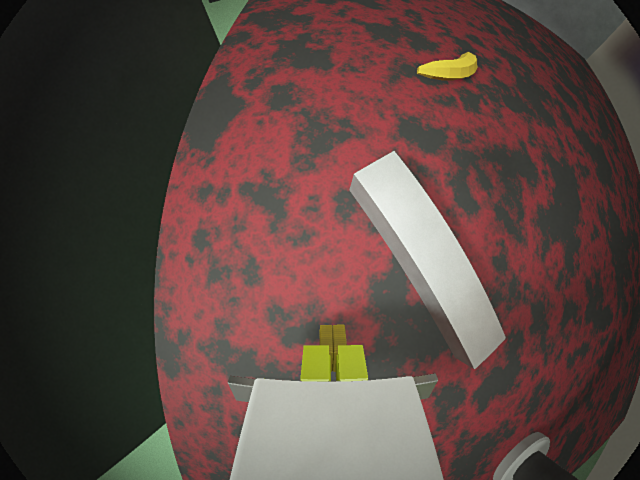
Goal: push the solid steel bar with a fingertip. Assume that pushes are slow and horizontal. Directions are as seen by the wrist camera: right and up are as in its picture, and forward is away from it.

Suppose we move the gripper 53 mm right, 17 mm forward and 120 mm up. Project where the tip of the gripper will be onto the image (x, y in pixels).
(398, 173)

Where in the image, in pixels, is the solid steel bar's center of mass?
(435, 265)

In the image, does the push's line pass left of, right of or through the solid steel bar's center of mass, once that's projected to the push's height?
Left of it

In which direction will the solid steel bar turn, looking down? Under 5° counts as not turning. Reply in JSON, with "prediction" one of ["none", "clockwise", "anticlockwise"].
{"prediction": "clockwise"}
